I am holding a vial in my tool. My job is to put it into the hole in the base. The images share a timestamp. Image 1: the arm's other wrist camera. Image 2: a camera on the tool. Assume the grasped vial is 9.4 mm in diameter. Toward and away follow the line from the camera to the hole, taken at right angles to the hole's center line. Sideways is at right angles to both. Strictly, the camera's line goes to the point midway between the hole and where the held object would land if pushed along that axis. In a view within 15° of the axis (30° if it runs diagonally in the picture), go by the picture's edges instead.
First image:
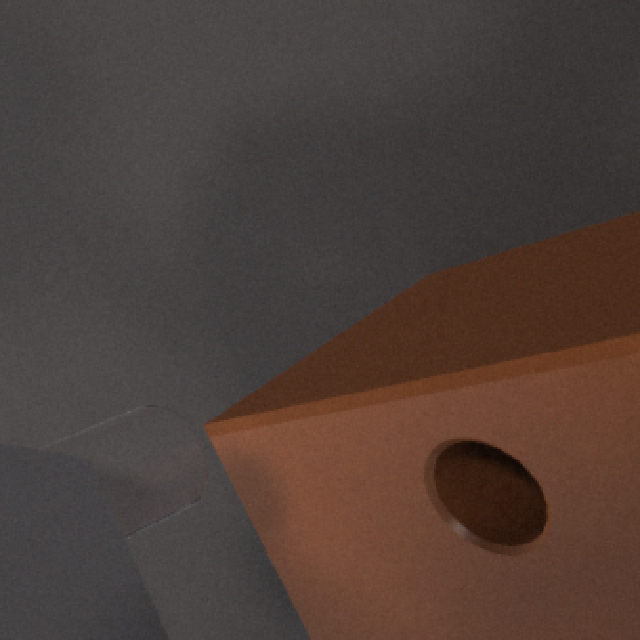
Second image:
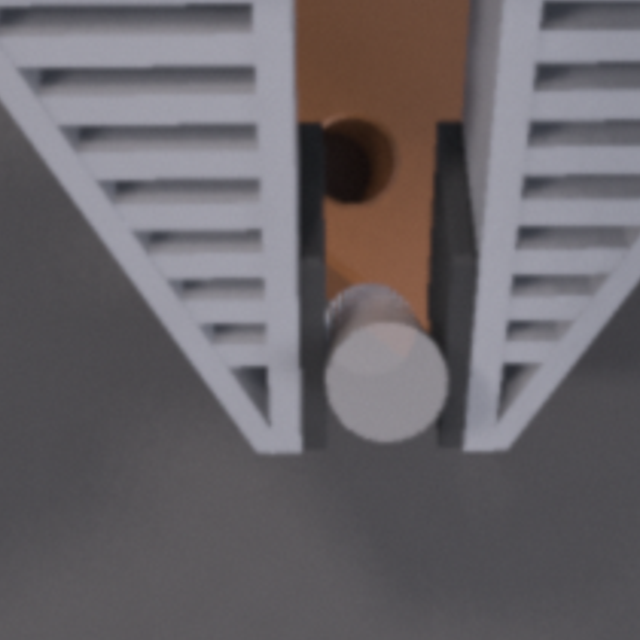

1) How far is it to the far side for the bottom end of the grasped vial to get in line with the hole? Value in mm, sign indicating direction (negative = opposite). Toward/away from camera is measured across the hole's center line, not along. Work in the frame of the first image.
-4.4
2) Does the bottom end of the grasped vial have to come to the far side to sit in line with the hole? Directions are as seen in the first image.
No
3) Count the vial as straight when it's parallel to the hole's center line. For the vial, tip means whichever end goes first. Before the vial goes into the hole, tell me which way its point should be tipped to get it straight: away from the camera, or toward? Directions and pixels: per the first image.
Toward
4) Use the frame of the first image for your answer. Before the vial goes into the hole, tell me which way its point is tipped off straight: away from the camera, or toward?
Away
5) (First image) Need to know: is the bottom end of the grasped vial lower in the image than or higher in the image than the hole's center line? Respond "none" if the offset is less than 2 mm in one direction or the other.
Higher
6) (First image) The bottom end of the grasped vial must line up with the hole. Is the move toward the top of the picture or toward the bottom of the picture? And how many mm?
Down, 18.2 mm
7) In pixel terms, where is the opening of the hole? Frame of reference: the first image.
(484, 497)
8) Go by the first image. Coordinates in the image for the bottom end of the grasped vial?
(169, 454)
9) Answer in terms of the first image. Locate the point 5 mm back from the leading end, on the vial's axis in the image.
(127, 473)
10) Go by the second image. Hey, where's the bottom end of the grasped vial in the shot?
(369, 328)
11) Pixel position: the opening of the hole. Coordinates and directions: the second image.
(352, 160)
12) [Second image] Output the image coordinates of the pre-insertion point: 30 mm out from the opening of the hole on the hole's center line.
(396, 136)
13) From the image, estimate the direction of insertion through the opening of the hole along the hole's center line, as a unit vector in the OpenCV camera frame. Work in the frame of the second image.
[-0.13, -0.03, 0.99]
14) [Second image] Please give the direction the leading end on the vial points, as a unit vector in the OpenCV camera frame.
[-0.01, -0.11, 0.99]
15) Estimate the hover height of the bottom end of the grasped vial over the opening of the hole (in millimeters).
20.0 mm
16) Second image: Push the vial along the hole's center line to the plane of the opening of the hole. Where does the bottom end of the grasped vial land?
(342, 323)
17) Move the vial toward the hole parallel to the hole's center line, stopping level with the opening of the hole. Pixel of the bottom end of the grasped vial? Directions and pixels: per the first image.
(312, 358)
